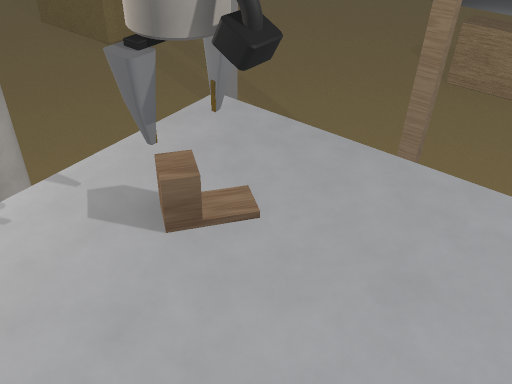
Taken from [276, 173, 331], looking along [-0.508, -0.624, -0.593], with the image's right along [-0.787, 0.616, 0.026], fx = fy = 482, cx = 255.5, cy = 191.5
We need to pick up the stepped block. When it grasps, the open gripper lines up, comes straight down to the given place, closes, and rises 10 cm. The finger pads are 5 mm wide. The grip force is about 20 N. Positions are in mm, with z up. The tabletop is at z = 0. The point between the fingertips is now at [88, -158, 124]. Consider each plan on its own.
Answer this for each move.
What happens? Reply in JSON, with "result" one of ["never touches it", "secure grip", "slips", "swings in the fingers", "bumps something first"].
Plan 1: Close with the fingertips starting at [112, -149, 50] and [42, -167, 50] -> {"result": "slips"}
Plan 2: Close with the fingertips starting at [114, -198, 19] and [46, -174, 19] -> {"result": "secure grip"}
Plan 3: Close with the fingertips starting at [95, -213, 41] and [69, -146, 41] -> {"result": "bumps something first"}
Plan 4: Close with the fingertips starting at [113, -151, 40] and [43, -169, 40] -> {"result": "slips"}
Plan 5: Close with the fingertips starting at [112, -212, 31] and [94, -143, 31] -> {"result": "slips"}
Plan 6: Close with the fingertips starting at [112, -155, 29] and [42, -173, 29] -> {"result": "slips"}
